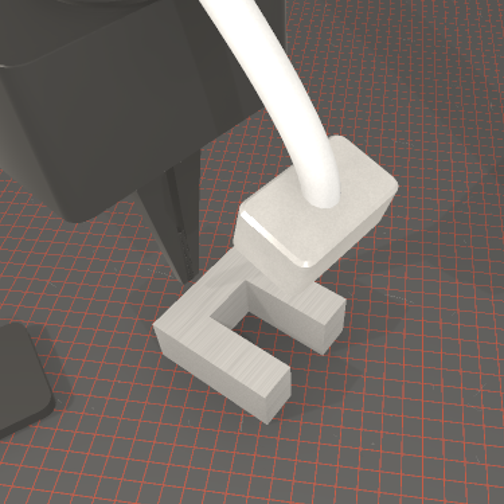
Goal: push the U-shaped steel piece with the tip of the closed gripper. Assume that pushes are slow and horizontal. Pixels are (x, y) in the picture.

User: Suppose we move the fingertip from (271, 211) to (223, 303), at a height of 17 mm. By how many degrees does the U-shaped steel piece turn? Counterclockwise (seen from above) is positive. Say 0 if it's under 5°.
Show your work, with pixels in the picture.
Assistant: In the picture, it goes mostly down.
The center of mass is at (246, 323).
The push's line passes left of the center of mass.
Pushing down, left of the center of mass, turns it counterclockwise.
Answer: 24
